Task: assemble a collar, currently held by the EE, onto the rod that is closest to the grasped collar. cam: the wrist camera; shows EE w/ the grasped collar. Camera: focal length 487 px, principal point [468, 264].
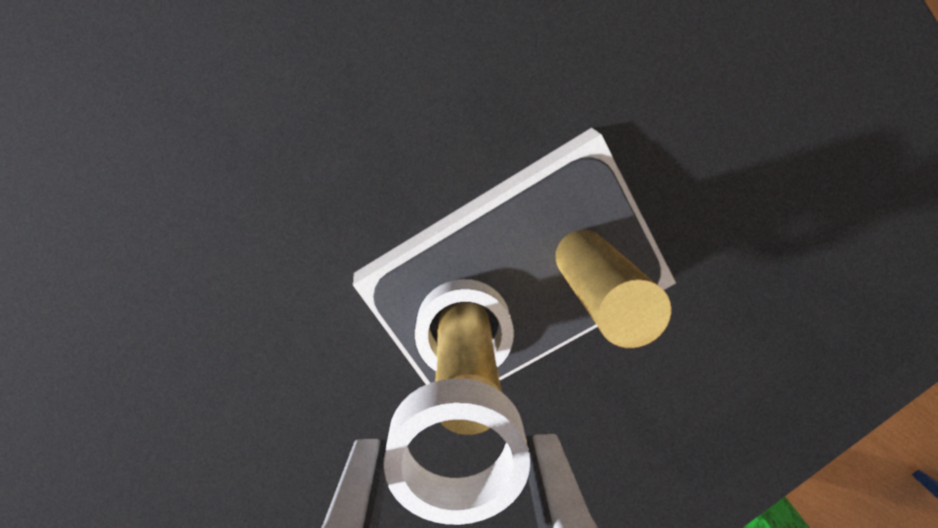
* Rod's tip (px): [468, 405]
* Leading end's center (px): [456, 436]
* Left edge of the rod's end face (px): [434, 406]
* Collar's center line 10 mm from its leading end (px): [457, 461]
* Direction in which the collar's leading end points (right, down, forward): [-0.03, -0.30, 0.95]
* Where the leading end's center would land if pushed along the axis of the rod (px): [456, 419]

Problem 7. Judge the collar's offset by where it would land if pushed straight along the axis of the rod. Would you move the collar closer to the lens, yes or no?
Yes
